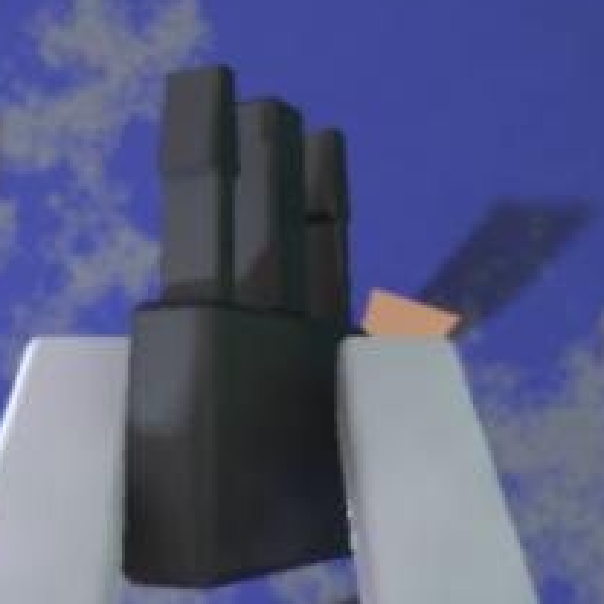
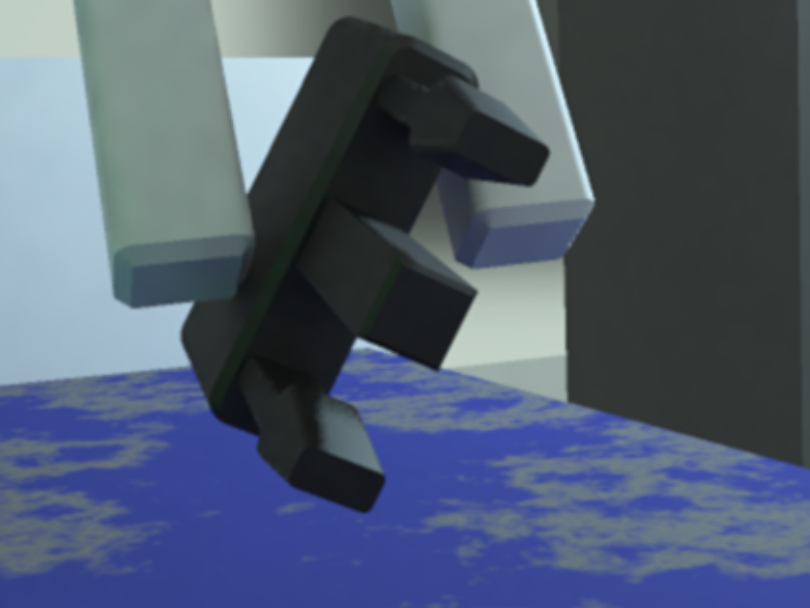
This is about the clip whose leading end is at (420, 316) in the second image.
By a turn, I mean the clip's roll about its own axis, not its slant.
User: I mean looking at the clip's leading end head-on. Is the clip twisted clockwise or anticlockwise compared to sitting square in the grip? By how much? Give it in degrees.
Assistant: clockwise, 30°
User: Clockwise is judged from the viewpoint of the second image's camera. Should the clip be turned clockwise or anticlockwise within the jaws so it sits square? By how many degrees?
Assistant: anticlockwise, 30°
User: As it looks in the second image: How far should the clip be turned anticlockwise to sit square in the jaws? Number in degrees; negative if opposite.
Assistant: 30
